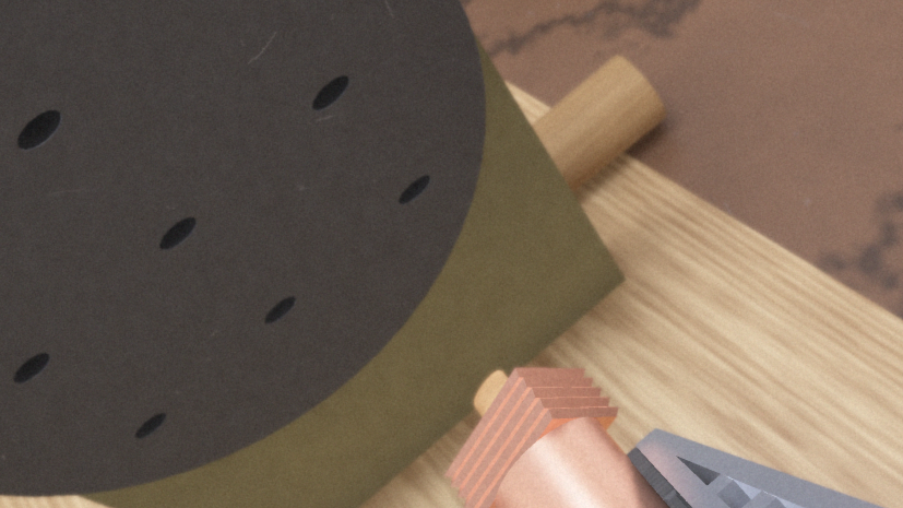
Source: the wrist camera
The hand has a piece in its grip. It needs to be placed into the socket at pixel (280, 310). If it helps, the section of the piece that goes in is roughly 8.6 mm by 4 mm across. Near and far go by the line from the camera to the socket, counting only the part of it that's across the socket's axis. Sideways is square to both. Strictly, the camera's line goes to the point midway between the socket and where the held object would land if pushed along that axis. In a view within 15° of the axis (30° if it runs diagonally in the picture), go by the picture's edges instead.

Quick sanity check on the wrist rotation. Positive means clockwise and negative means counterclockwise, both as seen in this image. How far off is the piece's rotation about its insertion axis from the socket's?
-30°
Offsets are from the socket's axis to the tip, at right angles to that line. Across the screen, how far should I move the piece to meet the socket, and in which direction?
24.2 mm to the left
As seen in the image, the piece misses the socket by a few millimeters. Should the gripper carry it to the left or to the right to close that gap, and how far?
To the left, 24.2 mm
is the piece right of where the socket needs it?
yes
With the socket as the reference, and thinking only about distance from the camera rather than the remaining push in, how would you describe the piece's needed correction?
Further from the camera
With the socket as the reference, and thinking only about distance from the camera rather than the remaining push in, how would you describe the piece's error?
Closer to the camera than the target
